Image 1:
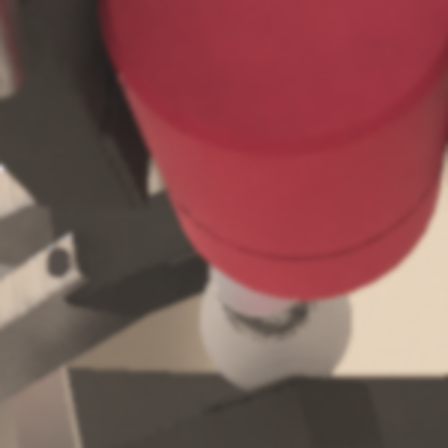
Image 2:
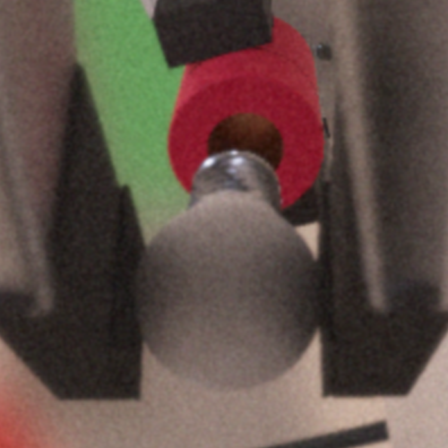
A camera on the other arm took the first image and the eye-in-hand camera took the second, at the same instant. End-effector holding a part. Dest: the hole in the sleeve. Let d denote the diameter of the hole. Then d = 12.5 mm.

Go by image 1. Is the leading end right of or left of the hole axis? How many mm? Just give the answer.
Left, 6.6 mm
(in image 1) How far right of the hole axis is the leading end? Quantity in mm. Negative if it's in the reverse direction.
-6.6
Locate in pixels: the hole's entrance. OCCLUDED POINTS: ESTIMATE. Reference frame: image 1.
x=306, y=171
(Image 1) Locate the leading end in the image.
x=260, y=267
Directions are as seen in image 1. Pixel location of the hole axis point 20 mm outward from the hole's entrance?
x=314, y=237
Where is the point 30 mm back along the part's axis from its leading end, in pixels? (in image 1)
x=279, y=329
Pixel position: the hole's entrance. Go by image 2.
x=245, y=148
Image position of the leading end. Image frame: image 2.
x=236, y=190
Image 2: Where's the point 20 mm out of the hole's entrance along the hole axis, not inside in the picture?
x=241, y=207
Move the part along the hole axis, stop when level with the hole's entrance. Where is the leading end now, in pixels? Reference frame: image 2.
x=242, y=110
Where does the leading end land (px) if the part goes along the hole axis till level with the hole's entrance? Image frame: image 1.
x=237, y=183
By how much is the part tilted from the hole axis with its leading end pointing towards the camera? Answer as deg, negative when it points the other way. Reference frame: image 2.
0.2
